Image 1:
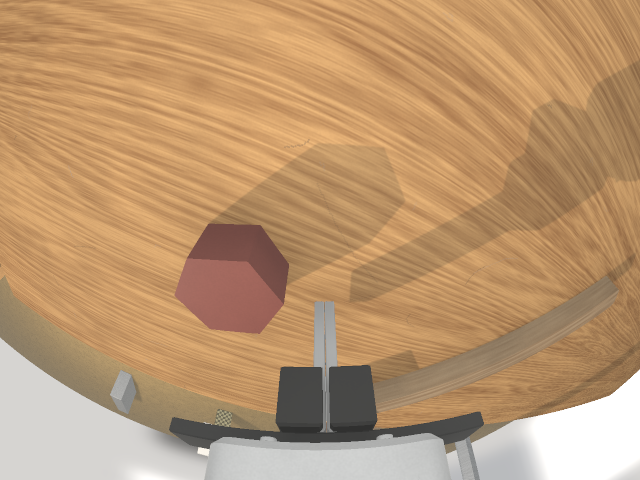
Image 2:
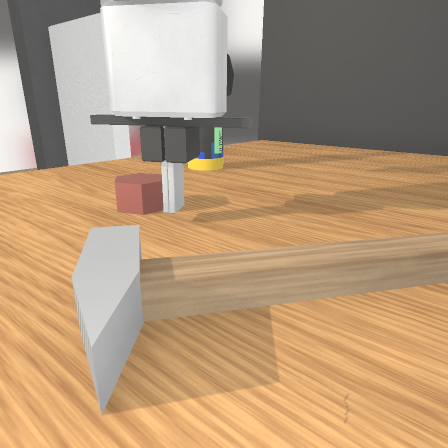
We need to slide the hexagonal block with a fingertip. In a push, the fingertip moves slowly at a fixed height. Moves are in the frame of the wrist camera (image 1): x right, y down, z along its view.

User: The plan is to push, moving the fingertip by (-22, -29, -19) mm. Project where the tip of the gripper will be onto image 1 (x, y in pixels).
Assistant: (270, 256)

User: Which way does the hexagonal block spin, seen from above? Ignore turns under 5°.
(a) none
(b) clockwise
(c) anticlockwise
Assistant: c

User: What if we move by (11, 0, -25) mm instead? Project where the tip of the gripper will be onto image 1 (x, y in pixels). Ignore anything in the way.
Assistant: (354, 331)

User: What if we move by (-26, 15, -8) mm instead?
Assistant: (267, 349)

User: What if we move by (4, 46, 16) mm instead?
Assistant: (330, 382)

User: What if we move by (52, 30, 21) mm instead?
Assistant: (410, 351)
